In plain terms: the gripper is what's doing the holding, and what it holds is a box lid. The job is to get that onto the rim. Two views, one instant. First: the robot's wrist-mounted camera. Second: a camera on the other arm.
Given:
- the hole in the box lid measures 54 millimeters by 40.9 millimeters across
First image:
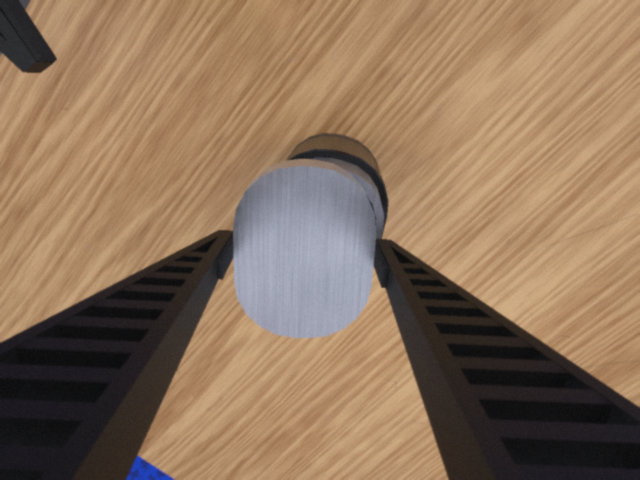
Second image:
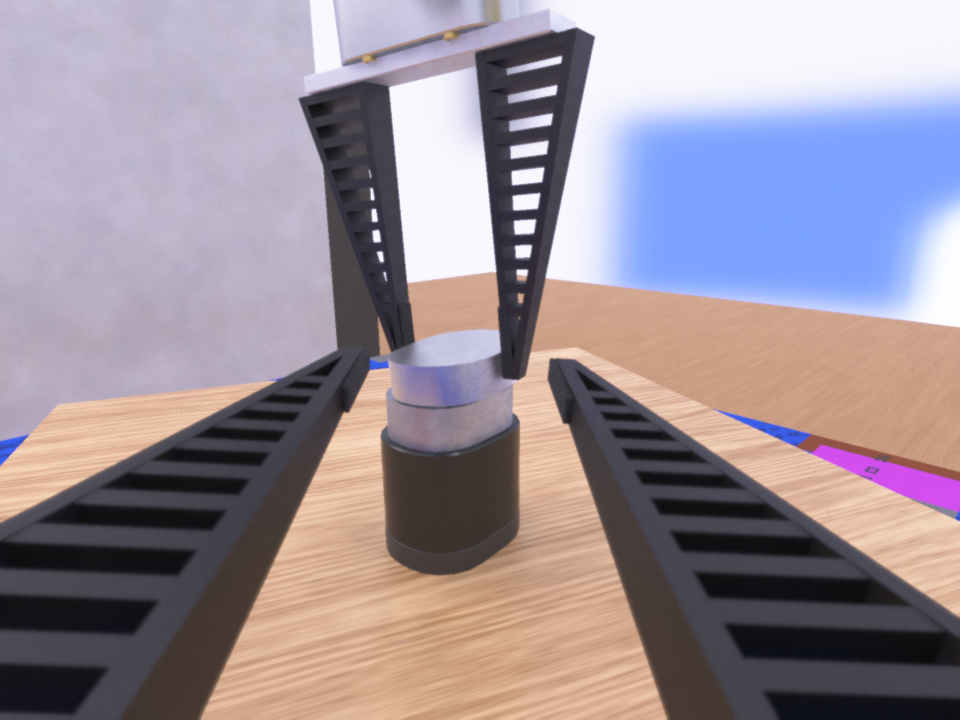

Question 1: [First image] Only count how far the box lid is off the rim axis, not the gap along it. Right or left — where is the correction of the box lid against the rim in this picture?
Right

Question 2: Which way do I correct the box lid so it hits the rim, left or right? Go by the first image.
right

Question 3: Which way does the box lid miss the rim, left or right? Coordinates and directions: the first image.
left

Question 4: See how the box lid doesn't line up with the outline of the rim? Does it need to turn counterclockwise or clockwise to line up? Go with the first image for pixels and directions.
clockwise

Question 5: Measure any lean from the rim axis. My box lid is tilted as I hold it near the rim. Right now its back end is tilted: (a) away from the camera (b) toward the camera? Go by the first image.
b

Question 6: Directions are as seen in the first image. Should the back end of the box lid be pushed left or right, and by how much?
Left, 3.8°
